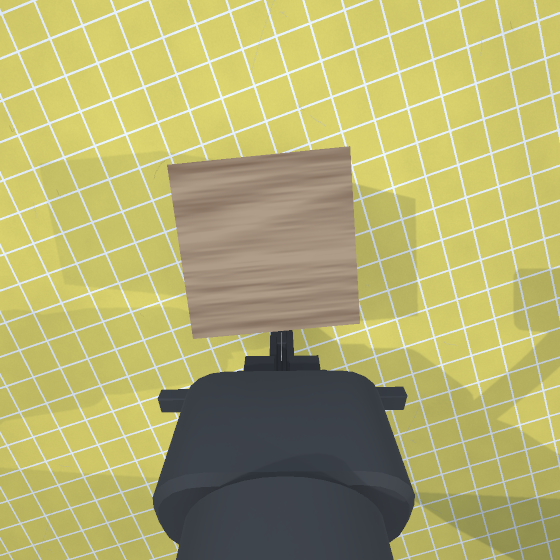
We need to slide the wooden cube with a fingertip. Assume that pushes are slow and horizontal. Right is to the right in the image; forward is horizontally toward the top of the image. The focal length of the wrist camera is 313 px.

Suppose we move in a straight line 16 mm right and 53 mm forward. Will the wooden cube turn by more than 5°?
Yes.

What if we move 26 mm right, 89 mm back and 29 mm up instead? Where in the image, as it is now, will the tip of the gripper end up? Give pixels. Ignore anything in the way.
[331, 514]

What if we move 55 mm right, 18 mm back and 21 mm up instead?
[389, 382]

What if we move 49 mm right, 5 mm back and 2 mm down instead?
[366, 341]

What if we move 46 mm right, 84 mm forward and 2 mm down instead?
[368, 181]
